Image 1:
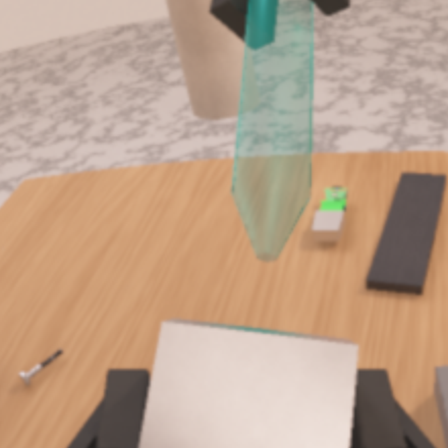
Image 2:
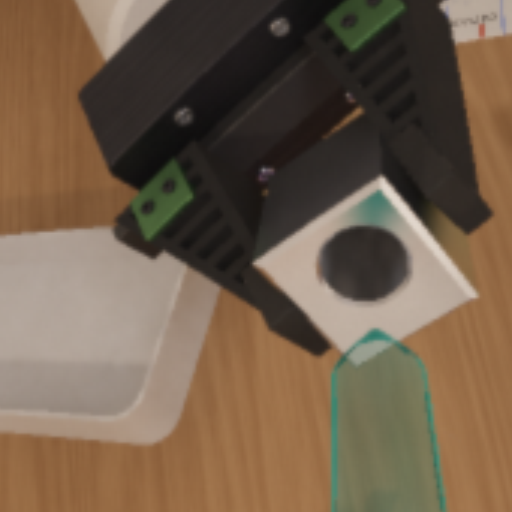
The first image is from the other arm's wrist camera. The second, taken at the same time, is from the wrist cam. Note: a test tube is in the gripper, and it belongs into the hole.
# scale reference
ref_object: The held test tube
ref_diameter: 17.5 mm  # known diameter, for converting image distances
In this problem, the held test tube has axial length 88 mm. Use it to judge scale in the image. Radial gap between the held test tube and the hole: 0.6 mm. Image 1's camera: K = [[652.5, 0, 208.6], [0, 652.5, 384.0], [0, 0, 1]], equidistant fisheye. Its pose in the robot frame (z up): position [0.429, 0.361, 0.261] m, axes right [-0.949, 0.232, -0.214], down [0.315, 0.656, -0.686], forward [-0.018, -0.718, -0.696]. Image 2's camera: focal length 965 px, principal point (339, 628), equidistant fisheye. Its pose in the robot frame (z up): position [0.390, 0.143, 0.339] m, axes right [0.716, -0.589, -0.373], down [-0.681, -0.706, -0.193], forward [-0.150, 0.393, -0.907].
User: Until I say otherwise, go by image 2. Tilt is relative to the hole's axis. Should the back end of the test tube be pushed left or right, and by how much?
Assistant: Left, 1.7°

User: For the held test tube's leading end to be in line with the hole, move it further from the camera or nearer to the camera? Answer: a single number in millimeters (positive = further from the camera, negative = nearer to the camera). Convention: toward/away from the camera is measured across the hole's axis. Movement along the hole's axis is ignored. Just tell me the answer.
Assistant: -3.3

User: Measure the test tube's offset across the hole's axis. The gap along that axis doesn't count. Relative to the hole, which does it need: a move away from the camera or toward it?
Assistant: toward

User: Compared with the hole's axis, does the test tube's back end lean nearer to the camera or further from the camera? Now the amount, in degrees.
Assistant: Nearer, 3.2 degrees

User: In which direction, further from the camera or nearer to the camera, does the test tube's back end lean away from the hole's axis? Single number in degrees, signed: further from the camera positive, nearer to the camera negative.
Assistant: -3.2

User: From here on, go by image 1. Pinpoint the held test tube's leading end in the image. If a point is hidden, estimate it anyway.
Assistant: (266, 257)

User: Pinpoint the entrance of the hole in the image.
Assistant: (251, 352)

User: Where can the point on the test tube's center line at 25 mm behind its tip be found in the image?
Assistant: (273, 160)

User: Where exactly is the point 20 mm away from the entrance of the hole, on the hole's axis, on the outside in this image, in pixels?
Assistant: (264, 260)

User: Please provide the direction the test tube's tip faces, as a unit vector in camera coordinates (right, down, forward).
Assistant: [-0.09, 0.96, -0.25]

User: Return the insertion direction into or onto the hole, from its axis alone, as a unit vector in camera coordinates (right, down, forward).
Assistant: [-0.15, 0.95, -0.27]

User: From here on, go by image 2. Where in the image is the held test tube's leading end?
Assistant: (375, 338)

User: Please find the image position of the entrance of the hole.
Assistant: (364, 266)

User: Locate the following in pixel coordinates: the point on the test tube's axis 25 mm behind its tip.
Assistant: (381, 410)

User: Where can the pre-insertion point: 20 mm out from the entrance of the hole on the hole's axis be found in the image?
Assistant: (364, 316)

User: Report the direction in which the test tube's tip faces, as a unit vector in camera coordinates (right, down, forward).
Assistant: [-0.01, -0.74, 0.67]

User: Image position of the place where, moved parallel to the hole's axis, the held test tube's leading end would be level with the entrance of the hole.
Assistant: (374, 279)

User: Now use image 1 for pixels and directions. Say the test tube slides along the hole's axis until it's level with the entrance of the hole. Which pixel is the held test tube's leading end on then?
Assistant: (253, 358)
